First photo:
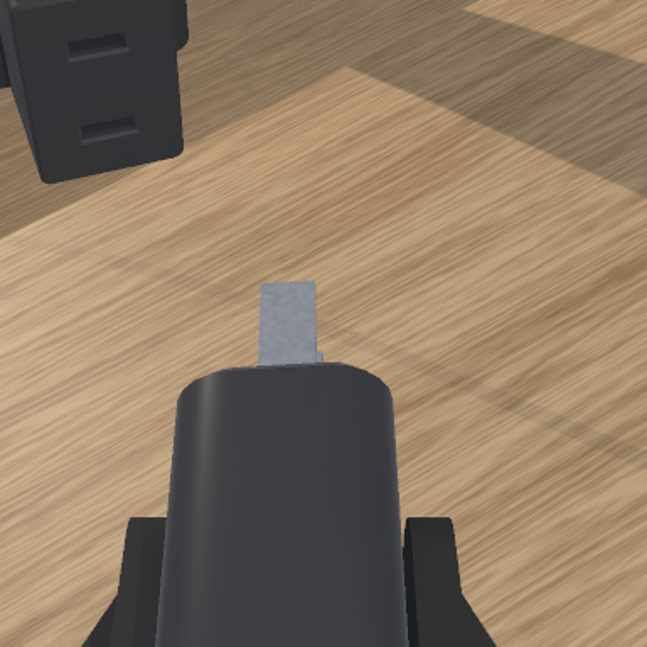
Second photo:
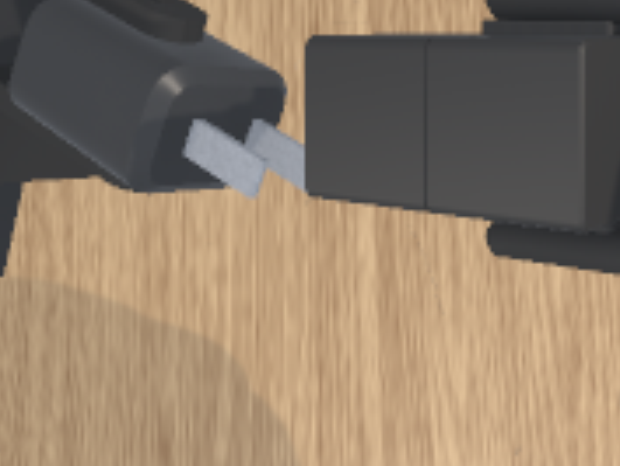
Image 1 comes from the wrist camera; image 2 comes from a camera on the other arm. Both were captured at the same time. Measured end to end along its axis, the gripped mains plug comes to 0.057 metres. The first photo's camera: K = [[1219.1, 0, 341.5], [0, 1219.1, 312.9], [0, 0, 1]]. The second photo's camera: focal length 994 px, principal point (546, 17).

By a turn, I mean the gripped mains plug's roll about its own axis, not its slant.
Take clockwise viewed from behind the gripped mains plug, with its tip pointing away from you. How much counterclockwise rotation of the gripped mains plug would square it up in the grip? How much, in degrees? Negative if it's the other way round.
-6
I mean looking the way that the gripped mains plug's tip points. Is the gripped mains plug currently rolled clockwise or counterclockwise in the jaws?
counterclockwise
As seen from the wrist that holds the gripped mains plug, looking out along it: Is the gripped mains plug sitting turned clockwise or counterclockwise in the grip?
counterclockwise
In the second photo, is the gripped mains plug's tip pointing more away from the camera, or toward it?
toward
